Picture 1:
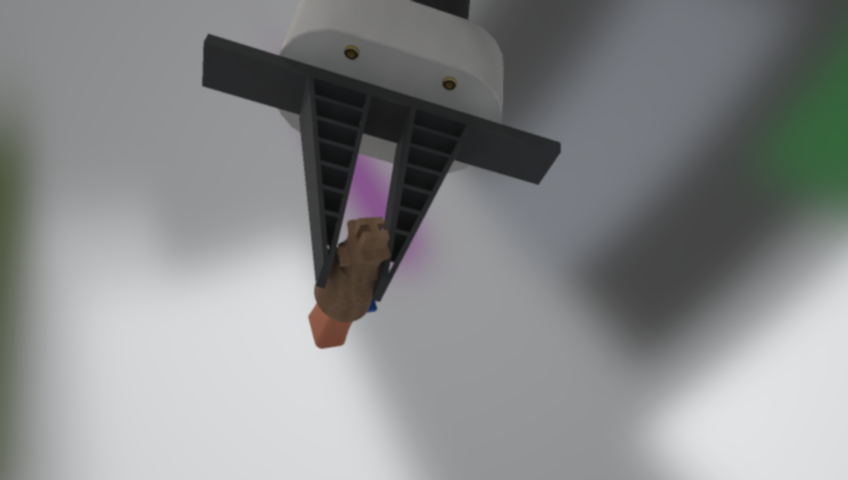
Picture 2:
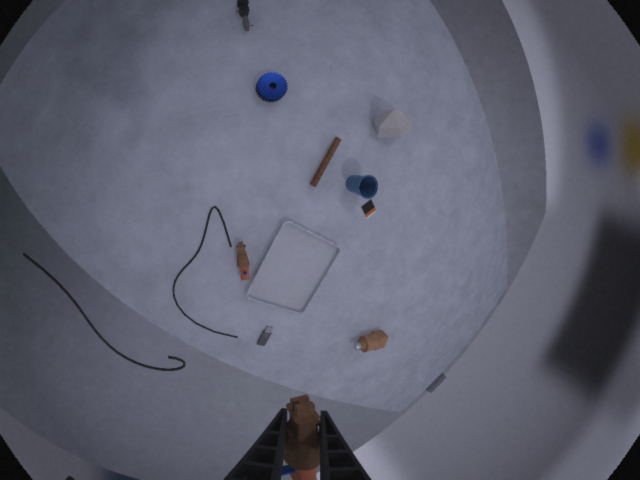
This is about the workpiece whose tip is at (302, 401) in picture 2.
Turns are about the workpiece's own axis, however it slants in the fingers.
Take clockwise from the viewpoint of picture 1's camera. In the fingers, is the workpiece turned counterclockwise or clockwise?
Counterclockwise

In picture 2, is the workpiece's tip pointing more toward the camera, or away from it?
Toward

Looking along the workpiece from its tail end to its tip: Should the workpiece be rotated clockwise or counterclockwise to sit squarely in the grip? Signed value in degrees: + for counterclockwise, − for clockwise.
25
